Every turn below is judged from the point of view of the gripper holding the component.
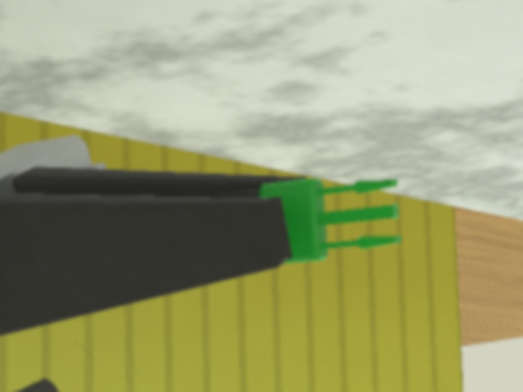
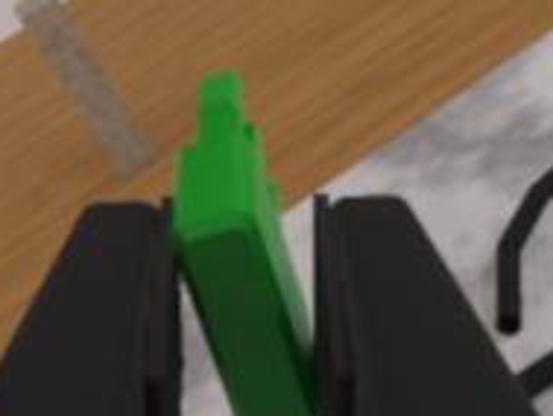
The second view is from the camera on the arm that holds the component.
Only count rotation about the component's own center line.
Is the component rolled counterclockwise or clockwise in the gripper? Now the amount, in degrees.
16° counterclockwise
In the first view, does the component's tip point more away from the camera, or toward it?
toward
